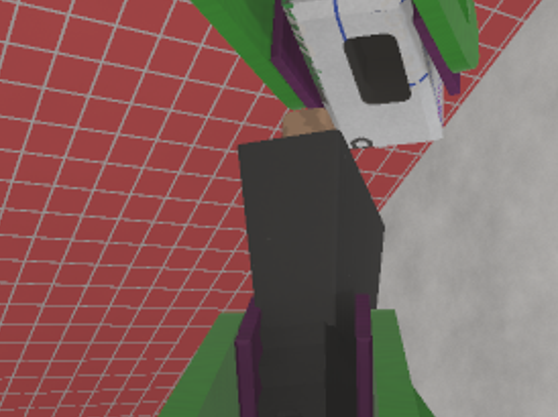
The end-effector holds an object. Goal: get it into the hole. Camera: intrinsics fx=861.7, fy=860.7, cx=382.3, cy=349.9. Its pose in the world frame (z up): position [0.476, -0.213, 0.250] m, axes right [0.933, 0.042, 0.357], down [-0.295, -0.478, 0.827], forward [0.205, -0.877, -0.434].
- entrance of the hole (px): x=378, y=71
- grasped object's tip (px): x=317, y=136
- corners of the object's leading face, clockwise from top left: x=282, y=113, x=325, y=106, x=349, y=157, x=310, y=163
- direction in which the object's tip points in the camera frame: [-0.03, -0.94, 0.35]
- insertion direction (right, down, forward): [0.02, -0.93, 0.37]
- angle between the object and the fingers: 49 degrees
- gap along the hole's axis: 14.6 mm
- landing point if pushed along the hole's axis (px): x=321, y=71
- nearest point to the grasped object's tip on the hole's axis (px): x=376, y=136
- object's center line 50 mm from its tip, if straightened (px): x=301, y=398

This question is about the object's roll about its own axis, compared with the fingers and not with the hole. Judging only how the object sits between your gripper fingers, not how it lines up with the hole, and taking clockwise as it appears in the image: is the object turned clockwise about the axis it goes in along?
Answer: No

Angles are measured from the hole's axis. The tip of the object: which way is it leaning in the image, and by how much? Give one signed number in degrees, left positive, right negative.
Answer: 3°

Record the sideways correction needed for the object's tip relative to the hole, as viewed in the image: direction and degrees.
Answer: Right, 3°

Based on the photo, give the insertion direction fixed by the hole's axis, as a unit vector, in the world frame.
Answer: [0.37, 0.12, -0.92]

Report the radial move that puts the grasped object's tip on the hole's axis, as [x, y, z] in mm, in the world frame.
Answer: [9.9, 0.8, 4.1]

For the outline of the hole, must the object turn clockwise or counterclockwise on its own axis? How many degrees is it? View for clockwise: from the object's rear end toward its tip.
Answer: clockwise, 1 degree

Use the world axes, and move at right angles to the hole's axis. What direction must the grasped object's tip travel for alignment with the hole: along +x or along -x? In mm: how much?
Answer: +x, 9.9 mm
